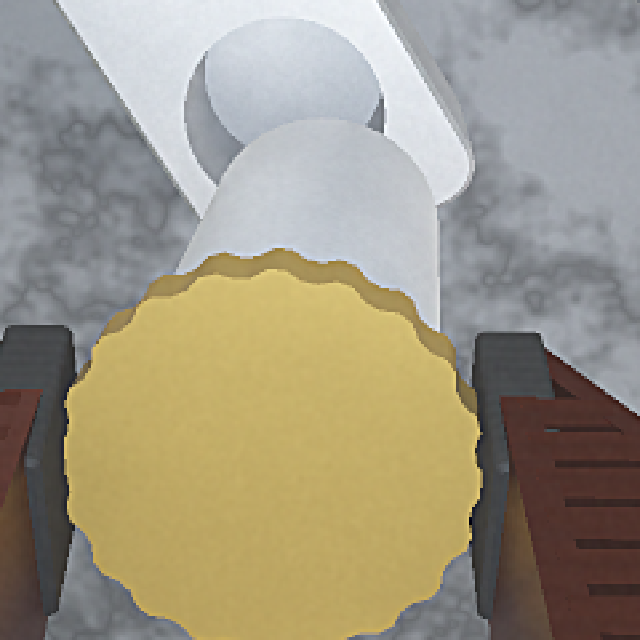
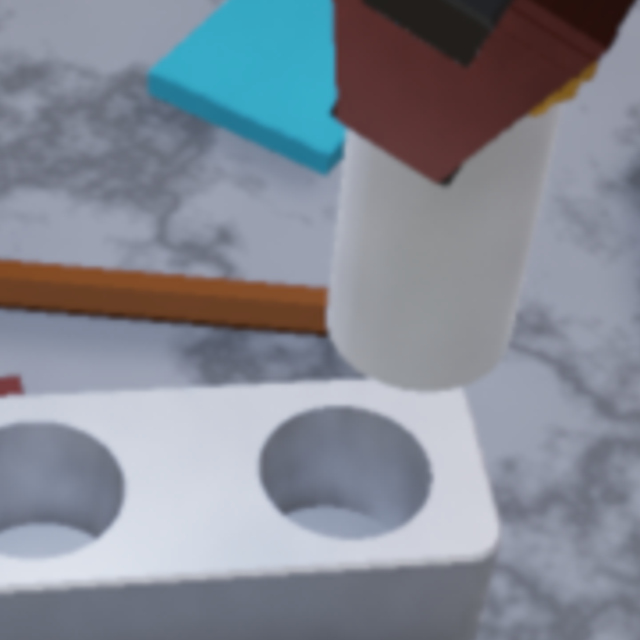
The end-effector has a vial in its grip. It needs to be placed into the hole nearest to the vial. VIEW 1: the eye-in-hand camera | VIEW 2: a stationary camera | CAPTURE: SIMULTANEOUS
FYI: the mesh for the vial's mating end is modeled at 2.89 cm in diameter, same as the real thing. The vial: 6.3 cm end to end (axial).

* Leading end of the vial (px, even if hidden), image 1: (325,225)
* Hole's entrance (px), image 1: (284,116)
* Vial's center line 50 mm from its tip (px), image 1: (285,400)
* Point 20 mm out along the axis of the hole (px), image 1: (276,153)
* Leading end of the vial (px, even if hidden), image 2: (418,326)
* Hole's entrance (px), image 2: (345,470)
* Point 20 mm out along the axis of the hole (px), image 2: (357,390)
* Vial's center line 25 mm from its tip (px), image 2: (437,211)
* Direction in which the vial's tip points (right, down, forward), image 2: [-0.07, 0.59, 0.81]
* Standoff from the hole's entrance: 31.3 mm
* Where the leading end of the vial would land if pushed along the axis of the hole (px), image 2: (395,456)
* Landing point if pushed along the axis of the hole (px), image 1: (331,157)
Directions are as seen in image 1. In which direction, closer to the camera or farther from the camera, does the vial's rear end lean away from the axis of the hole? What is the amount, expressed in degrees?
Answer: Farther, 1°
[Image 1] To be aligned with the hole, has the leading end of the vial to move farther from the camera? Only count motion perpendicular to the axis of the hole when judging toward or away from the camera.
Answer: No
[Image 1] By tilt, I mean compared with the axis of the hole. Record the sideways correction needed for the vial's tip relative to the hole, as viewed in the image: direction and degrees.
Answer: Left, 3°
